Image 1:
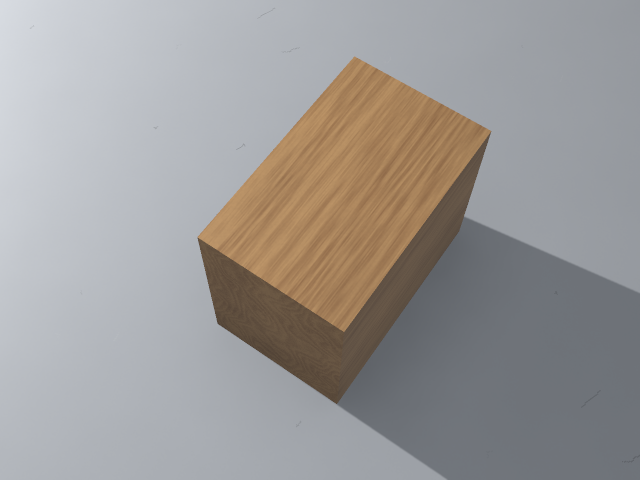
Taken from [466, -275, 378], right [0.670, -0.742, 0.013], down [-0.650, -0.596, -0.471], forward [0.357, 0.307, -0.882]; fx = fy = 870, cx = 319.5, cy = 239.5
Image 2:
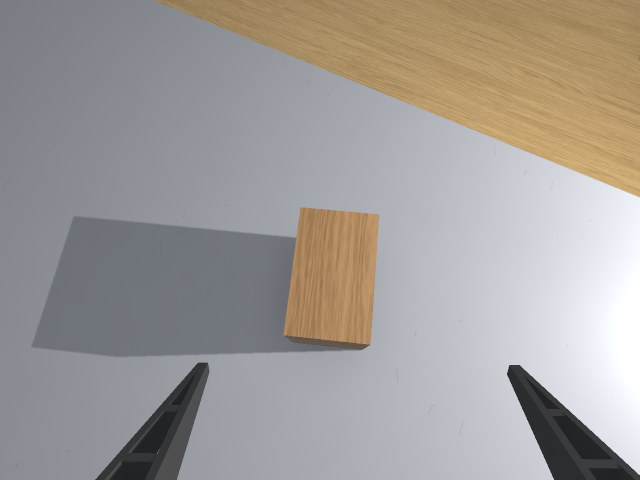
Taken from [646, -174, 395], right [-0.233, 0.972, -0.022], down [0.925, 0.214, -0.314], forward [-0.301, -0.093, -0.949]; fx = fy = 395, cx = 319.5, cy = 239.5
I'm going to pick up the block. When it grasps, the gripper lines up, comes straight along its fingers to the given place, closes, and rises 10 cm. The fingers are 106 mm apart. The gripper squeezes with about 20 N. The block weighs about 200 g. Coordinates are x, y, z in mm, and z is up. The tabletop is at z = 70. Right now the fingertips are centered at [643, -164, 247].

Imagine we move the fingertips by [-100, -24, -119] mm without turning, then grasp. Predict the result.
It's held firmly, and lifts cleanly.

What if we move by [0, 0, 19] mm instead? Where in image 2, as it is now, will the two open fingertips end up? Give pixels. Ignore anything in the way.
[191, 366] and [534, 369]

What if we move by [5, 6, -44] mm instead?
[244, 382] and [478, 384]

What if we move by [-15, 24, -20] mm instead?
[289, 344] and [549, 346]

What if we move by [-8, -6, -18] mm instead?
[213, 342] and [474, 344]
